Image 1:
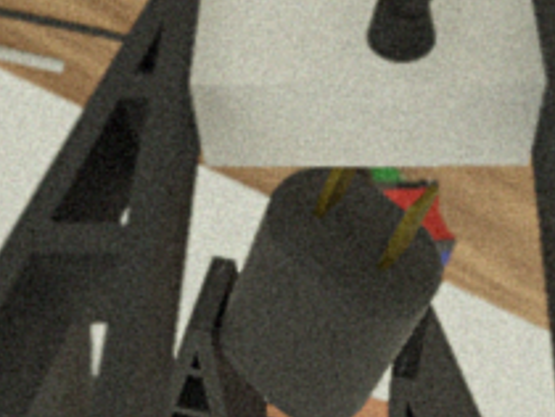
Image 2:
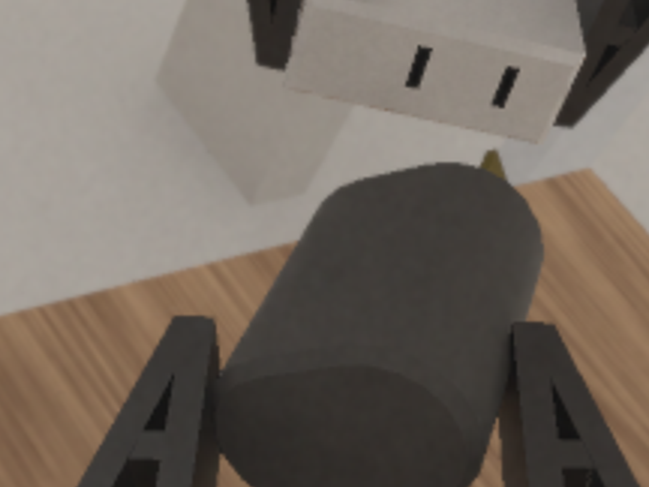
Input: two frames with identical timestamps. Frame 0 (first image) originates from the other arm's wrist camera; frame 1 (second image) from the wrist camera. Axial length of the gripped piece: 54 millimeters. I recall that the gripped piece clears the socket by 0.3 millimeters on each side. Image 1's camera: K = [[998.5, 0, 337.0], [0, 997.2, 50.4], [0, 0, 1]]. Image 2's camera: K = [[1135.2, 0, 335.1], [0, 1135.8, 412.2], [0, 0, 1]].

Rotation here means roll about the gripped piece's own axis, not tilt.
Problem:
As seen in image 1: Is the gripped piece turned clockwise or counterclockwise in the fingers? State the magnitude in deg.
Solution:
clockwise, 23 deg

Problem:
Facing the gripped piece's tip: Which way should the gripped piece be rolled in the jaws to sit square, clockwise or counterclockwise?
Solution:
counterclockwise

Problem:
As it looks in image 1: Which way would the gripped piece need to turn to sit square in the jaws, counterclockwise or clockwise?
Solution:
counterclockwise
